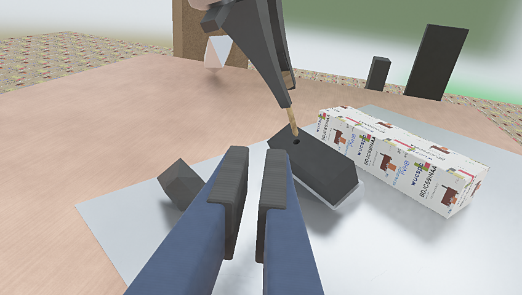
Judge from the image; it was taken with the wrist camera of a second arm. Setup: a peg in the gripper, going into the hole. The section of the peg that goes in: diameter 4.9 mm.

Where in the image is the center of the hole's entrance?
[296, 141]
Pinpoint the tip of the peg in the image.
[296, 135]
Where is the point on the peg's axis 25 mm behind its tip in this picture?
[289, 110]
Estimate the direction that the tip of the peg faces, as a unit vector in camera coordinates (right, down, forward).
[0.29, 0.81, 0.52]
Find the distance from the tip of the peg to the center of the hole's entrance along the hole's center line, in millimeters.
8.6 mm
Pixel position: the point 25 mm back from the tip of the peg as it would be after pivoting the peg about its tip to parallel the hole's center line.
[288, 114]
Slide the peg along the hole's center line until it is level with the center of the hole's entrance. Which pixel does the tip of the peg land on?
[299, 142]
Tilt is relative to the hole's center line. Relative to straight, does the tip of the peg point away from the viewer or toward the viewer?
toward
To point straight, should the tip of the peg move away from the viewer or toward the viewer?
away
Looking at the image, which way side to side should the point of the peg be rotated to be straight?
Right
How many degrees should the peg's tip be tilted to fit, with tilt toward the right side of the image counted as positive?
6°
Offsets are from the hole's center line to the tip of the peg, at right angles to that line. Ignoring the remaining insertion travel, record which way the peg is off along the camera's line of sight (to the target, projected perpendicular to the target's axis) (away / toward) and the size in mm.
Toward, 2.1 mm
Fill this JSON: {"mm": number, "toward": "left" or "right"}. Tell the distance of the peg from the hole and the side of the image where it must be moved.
{"mm": 1.9, "toward": "left"}
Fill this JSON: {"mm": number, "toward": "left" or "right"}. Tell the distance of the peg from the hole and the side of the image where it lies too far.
{"mm": 1.9, "toward": "right"}
